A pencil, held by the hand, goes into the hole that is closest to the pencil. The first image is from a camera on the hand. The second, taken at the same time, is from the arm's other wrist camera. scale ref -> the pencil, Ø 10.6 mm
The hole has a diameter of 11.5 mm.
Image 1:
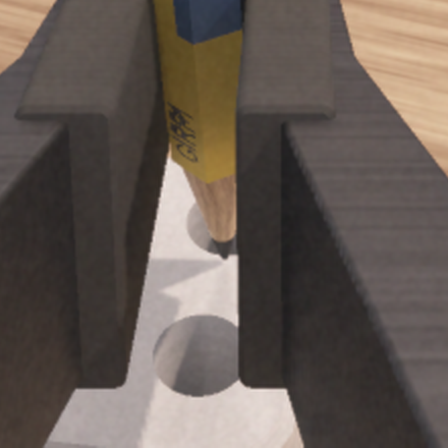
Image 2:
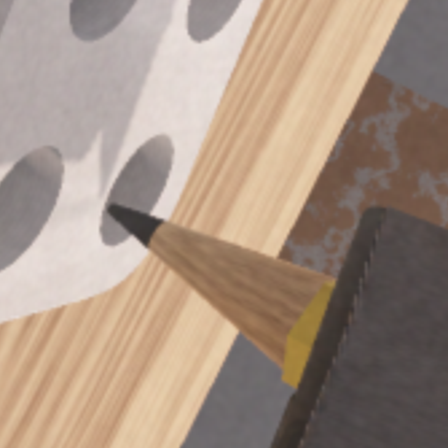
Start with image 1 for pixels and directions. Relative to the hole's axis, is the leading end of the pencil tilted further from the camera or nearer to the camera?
Further
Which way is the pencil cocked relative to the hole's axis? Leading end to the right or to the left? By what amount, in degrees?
Right, 1 degree
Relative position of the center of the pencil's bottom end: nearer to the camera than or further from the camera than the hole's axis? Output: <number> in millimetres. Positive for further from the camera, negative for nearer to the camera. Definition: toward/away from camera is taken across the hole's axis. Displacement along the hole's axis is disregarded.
-7
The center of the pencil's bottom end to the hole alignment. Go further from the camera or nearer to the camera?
Further
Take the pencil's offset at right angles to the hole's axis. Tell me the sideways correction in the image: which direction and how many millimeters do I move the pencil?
Right, 1 mm
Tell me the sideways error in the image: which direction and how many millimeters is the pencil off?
Left, 1 mm
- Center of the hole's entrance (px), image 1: (229, 221)
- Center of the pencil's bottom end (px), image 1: (224, 256)
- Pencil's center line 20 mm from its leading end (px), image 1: (216, 159)
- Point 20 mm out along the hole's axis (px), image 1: (225, 110)
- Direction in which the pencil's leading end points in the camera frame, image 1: [0.01, 0.75, 0.66]
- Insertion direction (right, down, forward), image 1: [0.00, 0.82, 0.57]
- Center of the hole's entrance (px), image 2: (137, 190)
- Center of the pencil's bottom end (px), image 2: (111, 208)
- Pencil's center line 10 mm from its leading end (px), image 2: (200, 260)
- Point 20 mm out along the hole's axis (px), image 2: (324, 288)
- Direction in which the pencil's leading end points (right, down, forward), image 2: [-0.85, -0.44, 0.29]
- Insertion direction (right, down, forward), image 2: [-0.88, -0.44, 0.17]
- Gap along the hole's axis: 1 mm
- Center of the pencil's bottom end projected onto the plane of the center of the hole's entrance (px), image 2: (99, 202)
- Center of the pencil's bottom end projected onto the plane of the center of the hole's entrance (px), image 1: (225, 262)
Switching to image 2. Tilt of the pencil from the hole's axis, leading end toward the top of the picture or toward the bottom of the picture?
Up
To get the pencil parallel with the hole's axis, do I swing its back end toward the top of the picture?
Yes
